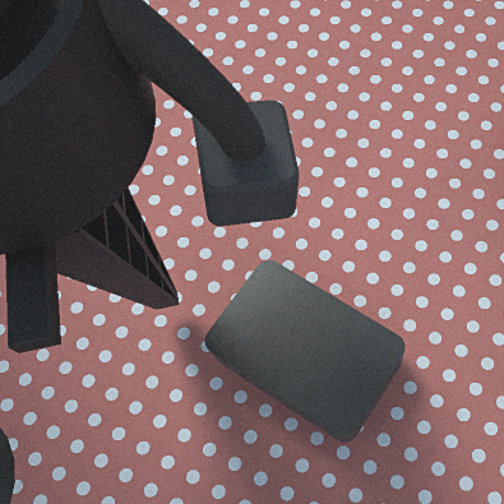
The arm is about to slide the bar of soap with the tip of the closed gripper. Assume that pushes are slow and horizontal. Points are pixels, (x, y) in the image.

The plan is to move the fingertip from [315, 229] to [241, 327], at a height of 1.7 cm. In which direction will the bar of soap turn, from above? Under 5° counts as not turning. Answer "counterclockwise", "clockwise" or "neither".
counterclockwise
